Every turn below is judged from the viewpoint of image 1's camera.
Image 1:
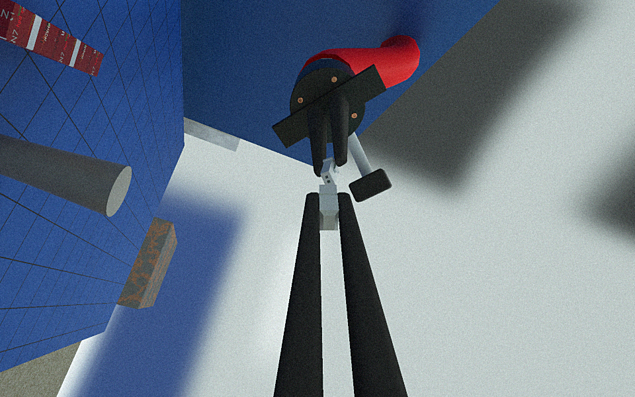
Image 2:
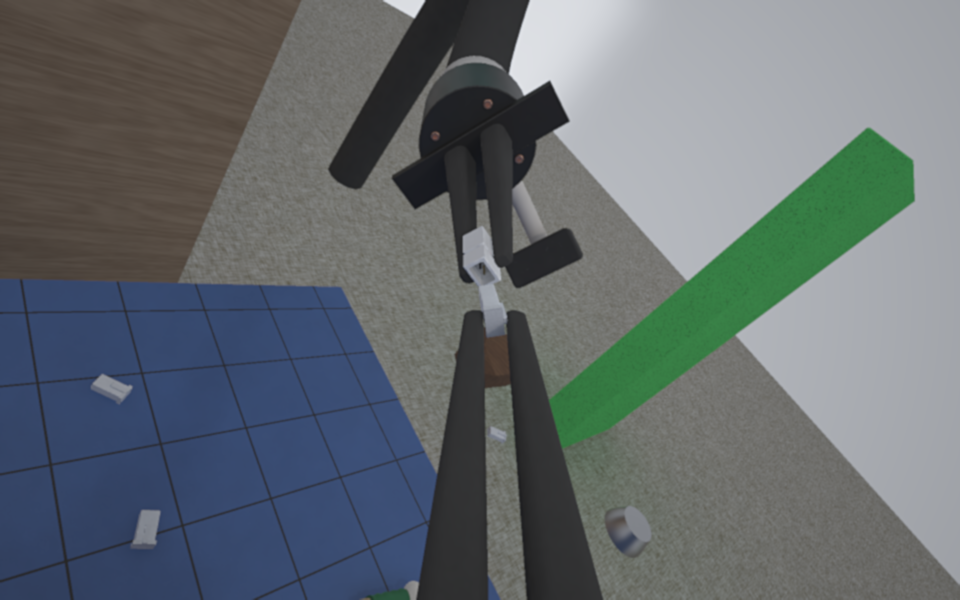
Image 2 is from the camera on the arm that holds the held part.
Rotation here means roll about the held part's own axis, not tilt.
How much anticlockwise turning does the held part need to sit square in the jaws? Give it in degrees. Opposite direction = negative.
+7
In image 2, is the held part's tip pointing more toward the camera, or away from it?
Away
